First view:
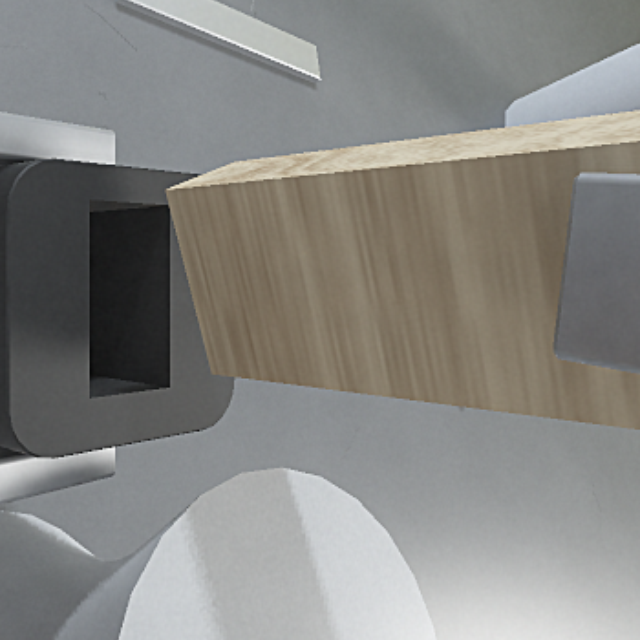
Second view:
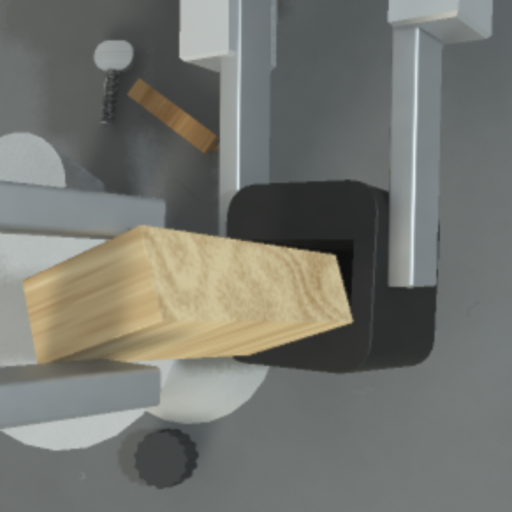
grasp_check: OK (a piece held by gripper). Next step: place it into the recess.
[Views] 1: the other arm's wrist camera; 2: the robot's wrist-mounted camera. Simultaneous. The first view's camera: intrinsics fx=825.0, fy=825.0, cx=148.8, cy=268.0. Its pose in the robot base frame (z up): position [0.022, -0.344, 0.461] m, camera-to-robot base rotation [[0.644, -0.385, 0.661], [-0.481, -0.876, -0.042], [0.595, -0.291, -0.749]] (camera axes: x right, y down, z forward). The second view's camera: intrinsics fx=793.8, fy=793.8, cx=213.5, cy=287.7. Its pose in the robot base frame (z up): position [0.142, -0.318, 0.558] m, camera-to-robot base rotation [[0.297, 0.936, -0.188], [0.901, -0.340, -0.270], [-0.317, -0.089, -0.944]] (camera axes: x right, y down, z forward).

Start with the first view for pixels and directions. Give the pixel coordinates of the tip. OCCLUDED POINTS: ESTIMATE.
[222, 266]
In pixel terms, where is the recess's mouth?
[131, 297]
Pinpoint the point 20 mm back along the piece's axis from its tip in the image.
[328, 266]
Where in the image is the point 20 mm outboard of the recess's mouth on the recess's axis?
[224, 301]
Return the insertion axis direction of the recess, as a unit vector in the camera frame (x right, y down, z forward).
[-0.67, 0.00, 0.74]
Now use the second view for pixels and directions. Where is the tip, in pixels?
[290, 306]
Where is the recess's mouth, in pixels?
[298, 272]
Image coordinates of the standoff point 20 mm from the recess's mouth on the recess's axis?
[256, 267]
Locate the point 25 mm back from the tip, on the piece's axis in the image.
[232, 304]
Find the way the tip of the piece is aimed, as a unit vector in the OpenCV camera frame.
[0.58, 0.04, 0.81]
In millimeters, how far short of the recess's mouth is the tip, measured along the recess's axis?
11.5 mm
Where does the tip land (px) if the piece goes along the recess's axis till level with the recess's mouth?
[313, 307]
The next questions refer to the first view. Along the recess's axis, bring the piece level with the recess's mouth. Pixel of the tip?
[171, 266]
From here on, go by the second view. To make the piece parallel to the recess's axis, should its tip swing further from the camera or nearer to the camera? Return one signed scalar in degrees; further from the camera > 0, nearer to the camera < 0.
0.0
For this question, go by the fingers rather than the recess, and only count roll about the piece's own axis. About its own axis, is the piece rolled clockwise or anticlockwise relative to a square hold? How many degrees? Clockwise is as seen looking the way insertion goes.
19.4° anticlockwise
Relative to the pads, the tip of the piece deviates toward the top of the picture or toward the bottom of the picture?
down
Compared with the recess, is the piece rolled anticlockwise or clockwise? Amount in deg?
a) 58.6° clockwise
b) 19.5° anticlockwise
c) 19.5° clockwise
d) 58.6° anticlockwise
b
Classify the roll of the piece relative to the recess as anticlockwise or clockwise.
anticlockwise
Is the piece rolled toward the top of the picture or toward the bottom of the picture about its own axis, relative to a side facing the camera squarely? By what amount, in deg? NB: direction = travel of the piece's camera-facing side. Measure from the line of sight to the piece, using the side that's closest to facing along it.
18.5° up
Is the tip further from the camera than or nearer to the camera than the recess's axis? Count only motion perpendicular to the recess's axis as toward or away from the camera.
nearer
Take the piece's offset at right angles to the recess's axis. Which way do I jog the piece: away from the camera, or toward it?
away
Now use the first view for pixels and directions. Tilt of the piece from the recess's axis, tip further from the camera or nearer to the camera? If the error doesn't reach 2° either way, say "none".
none
